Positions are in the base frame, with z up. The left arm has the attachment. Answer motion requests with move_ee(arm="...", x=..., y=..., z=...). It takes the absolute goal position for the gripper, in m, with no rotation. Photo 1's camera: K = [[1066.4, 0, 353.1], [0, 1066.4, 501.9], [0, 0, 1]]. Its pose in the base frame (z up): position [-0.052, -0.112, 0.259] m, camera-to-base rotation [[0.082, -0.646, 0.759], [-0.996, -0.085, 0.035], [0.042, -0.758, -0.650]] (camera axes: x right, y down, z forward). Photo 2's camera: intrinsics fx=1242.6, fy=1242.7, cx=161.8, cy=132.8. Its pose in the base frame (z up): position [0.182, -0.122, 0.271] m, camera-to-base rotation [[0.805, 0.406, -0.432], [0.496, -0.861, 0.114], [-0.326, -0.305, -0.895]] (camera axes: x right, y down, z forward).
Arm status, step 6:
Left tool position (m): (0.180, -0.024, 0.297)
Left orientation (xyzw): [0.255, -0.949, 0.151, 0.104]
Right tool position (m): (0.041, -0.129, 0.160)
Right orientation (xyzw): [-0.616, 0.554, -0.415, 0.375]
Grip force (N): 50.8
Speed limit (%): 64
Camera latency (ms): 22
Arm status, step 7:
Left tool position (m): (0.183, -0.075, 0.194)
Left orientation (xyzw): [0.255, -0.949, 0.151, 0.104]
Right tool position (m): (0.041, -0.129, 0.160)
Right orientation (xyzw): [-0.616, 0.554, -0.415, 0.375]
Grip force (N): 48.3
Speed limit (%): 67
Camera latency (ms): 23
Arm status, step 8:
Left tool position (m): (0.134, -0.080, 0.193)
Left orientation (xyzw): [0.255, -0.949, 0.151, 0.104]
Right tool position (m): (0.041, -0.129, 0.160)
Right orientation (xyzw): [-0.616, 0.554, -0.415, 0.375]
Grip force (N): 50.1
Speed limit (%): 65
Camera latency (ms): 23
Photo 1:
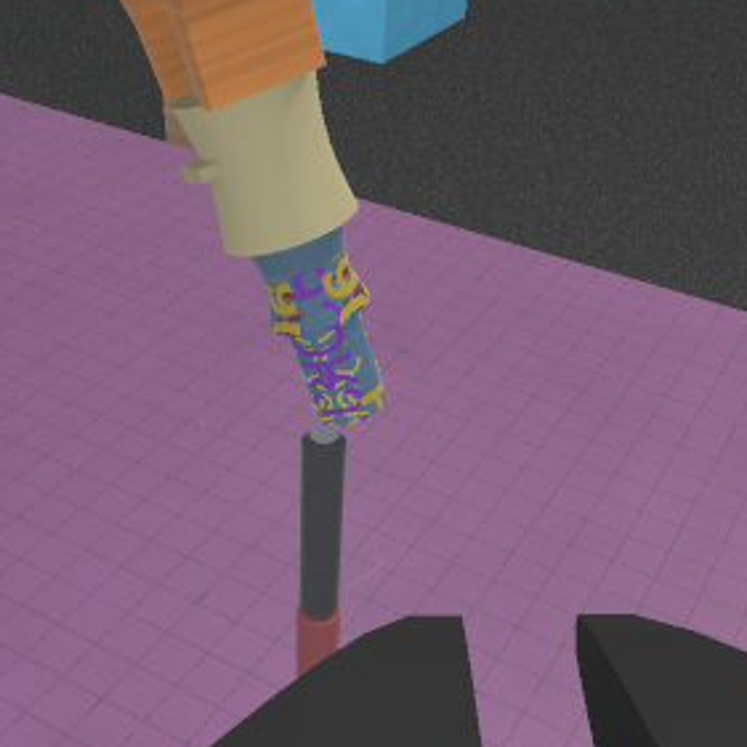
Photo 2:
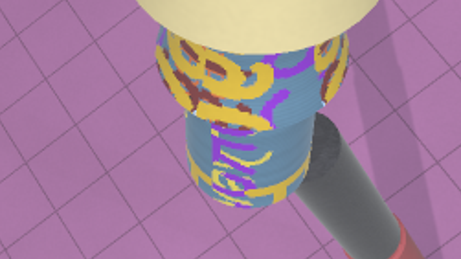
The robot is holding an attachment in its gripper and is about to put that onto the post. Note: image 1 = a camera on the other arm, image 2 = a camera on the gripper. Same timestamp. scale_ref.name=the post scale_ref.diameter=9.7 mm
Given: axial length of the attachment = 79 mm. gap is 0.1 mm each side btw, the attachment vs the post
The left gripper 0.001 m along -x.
move_ee(arm="left", x=0.133, y=-0.080, z=0.193)

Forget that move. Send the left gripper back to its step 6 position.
move_ee(arm="left", x=0.180, y=-0.024, z=0.297)

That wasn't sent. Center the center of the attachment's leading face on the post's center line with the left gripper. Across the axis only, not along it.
move_ee(arm="left", x=0.136, y=-0.074, z=0.193)

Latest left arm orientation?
[0.255, -0.949, 0.151, 0.104]
